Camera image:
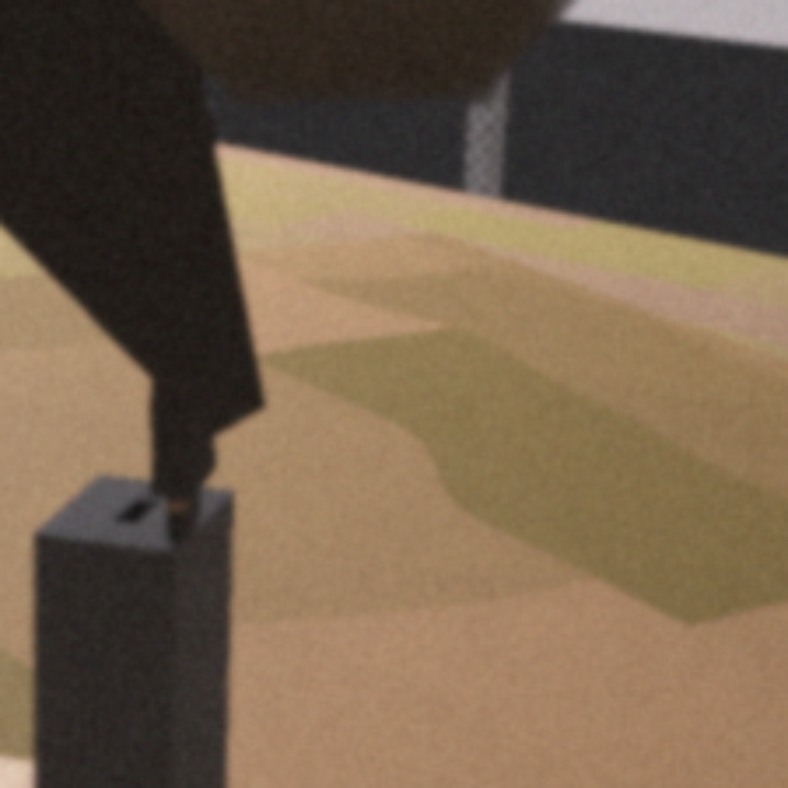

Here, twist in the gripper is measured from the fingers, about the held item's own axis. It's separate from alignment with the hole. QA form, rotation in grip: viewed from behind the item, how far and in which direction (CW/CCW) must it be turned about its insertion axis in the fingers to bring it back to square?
31° CCW

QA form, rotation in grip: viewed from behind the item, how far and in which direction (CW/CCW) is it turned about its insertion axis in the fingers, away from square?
31° CW

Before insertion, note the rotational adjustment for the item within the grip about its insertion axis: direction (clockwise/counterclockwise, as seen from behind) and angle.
Counterclockwise, 31°

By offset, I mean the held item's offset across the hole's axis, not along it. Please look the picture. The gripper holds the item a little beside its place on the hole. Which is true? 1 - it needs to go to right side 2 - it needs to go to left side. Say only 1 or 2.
2

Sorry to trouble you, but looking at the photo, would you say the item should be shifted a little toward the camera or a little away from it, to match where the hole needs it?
away

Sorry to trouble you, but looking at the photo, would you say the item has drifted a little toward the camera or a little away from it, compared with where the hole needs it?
toward
